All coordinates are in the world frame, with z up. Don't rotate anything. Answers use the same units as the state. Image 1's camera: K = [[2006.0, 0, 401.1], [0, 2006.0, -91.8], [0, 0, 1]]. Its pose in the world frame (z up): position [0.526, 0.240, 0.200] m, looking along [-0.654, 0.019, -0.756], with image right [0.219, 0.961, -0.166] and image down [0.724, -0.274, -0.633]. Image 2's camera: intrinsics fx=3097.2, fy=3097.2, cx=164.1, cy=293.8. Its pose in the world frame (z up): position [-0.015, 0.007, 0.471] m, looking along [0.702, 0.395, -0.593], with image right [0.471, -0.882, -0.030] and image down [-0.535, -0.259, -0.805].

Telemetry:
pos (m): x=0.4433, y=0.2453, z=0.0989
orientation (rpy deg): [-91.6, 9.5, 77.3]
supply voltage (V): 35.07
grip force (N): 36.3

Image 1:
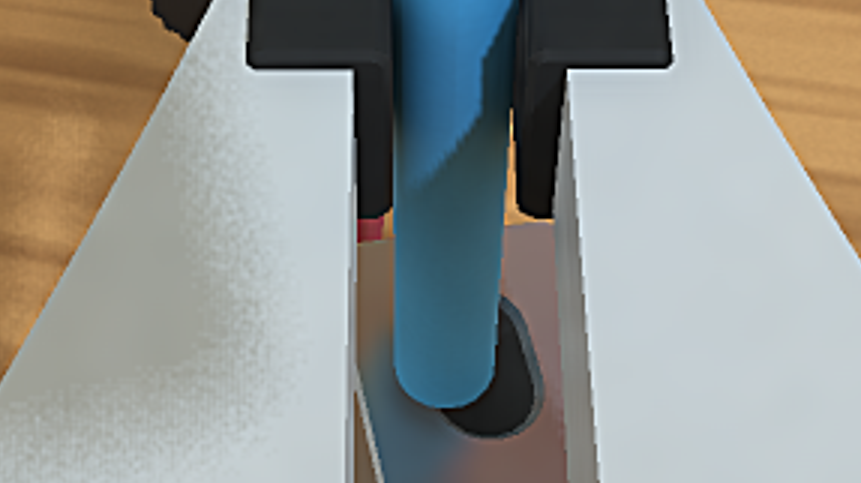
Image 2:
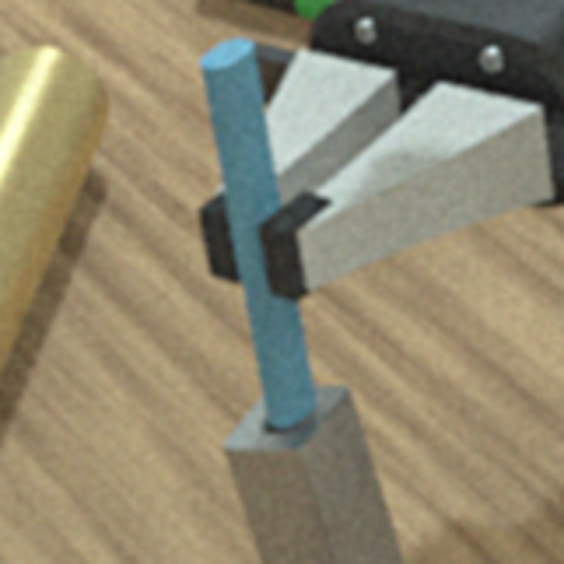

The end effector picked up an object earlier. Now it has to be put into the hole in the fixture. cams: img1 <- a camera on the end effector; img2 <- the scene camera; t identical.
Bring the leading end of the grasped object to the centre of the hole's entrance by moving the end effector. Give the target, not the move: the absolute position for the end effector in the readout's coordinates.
x=0.4445, y=0.2474, z=0.0960
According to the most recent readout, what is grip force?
36.3 N
